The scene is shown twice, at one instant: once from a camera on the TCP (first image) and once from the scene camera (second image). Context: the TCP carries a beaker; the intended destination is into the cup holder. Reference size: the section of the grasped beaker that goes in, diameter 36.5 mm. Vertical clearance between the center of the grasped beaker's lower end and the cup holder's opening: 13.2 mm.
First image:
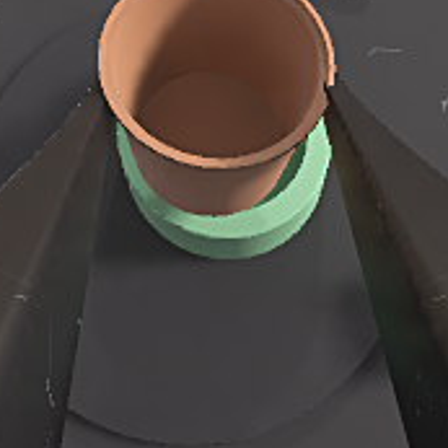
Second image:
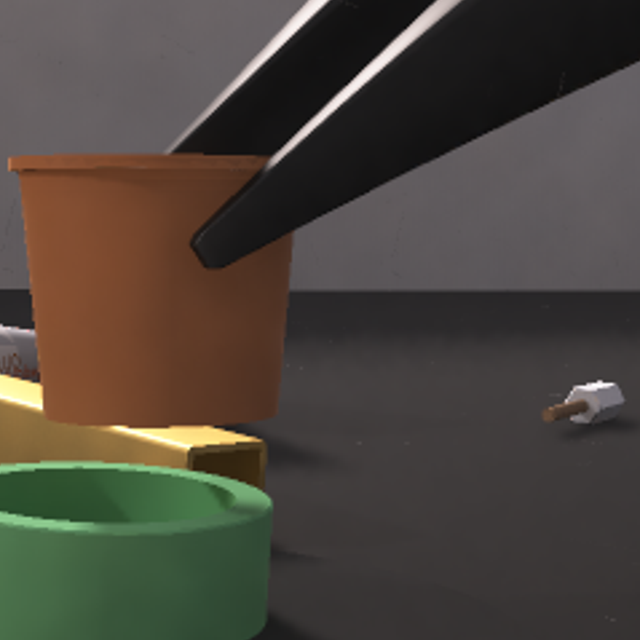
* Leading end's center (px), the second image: [162, 414]
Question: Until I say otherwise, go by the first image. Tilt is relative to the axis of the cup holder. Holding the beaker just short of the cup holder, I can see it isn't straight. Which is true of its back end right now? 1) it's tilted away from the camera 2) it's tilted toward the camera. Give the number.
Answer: 1
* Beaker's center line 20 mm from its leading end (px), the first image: [211, 100]
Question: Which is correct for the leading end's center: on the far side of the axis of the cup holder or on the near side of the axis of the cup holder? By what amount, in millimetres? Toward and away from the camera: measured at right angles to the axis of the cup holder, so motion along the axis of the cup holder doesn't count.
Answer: Near side, 8.3 mm
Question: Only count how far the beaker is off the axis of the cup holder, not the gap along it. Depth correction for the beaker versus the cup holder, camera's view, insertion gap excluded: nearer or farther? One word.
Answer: farther
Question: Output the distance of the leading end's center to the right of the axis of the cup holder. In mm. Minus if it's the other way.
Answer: -3.5
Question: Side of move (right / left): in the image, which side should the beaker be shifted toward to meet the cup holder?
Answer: Right
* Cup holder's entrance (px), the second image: [100, 493]
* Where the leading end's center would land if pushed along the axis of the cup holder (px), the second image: [157, 496]
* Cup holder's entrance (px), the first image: [222, 127]
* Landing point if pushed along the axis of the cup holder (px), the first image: [210, 159]
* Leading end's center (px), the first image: [208, 138]
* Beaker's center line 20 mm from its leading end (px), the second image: [161, 287]
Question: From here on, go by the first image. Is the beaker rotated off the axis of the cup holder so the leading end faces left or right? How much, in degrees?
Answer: Left, 3°
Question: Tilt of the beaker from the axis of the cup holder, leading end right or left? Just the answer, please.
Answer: Left
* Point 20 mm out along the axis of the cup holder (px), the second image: [106, 368]
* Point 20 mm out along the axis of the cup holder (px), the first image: [221, 94]
